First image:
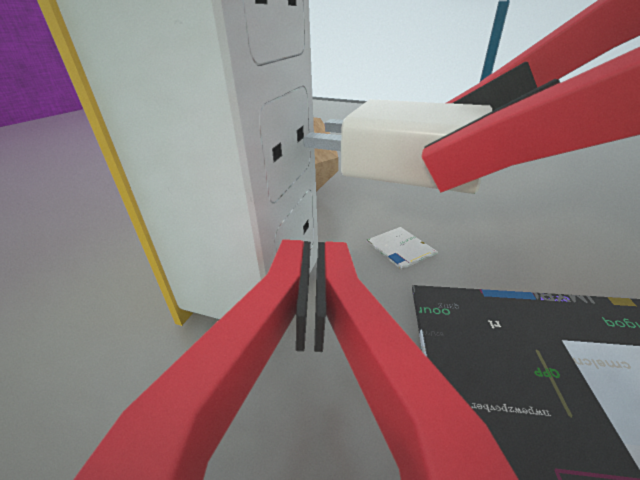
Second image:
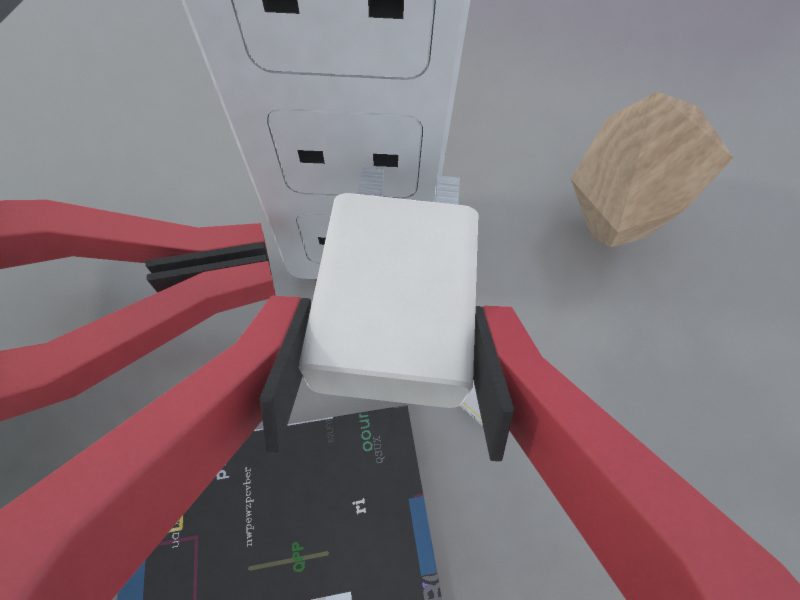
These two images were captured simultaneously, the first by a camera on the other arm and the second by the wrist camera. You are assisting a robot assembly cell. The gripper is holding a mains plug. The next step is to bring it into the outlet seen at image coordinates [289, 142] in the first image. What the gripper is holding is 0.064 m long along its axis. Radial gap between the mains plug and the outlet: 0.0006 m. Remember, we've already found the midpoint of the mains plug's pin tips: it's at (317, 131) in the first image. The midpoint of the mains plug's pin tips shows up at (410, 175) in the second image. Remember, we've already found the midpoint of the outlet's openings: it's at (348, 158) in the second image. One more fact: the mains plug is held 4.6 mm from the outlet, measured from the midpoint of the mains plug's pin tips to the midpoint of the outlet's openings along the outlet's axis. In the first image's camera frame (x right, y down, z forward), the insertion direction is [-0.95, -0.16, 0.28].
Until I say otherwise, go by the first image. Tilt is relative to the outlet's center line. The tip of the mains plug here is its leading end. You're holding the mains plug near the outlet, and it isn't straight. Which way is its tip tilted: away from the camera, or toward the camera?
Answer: away
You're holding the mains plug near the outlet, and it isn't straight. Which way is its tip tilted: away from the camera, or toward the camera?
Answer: away
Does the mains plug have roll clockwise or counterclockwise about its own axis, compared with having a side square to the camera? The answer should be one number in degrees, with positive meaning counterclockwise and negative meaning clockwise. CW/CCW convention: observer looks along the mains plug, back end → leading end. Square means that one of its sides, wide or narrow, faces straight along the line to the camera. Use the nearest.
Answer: 17
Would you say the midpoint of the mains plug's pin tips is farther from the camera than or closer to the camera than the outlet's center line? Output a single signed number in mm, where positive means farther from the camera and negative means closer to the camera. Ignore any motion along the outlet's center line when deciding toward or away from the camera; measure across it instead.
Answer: 18.0
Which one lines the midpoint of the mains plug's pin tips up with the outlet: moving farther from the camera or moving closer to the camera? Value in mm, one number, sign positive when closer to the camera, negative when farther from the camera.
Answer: 18.0
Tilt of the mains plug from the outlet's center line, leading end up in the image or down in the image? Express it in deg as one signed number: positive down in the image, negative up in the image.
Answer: -1
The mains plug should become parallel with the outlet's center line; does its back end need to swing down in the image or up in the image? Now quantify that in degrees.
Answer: Up, 1 deg
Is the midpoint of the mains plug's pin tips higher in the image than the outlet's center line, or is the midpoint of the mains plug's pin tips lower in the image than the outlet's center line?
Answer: Higher
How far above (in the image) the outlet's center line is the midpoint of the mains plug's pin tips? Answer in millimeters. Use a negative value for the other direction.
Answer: 4.8
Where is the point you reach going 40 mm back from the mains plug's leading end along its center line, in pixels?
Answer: (414, 141)
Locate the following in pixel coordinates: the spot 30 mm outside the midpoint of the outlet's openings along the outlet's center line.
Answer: (368, 149)
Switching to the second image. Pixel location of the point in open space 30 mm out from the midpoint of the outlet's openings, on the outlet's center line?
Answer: (338, 243)
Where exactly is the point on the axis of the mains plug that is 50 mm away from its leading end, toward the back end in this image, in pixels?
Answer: (391, 333)
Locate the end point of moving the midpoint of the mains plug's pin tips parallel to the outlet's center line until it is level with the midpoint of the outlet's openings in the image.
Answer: (411, 164)
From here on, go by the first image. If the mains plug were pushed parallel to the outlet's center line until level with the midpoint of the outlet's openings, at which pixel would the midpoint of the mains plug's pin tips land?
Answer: (307, 131)
